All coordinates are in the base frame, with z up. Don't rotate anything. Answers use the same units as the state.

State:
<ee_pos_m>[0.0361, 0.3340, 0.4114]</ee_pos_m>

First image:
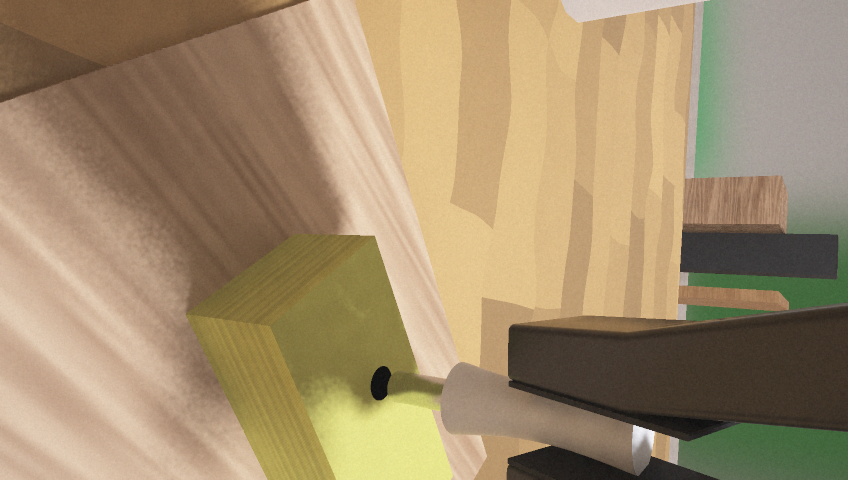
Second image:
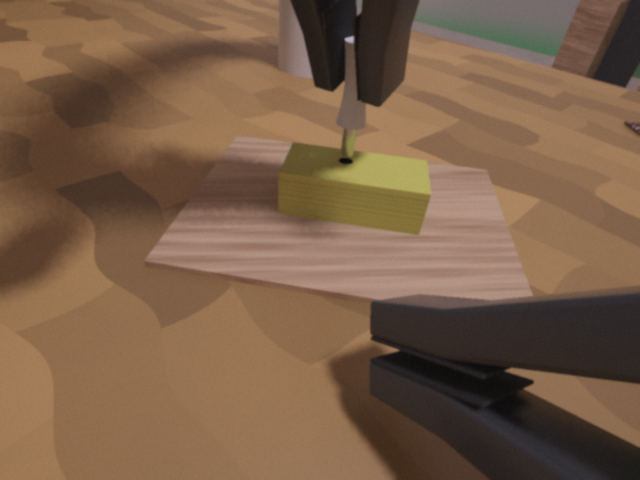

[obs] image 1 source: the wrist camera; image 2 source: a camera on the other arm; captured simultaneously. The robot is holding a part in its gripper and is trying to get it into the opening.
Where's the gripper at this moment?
[0.0361, 0.3340, 0.4114]

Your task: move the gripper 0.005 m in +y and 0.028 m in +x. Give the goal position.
[0.0641, 0.3390, 0.4114]

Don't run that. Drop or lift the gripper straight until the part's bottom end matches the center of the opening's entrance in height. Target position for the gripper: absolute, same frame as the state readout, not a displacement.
[0.0361, 0.3340, 0.4074]
